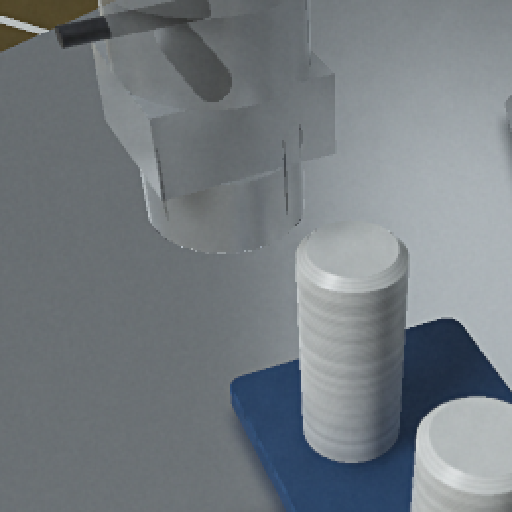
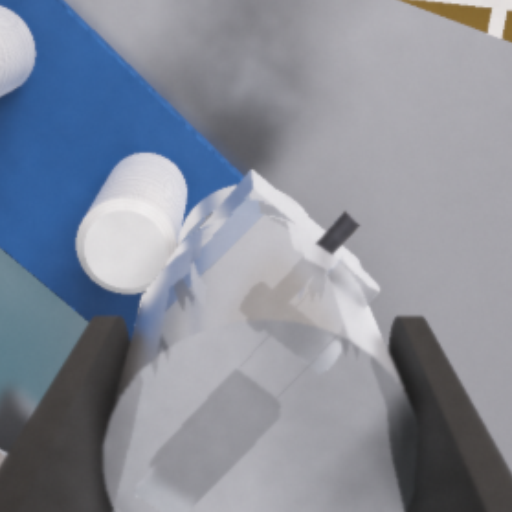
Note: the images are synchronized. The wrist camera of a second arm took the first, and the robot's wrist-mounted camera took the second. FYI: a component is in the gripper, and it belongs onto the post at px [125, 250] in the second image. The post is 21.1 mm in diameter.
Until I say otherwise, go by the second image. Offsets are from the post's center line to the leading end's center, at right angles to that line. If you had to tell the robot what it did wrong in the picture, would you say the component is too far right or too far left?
I'd say it's too far right.
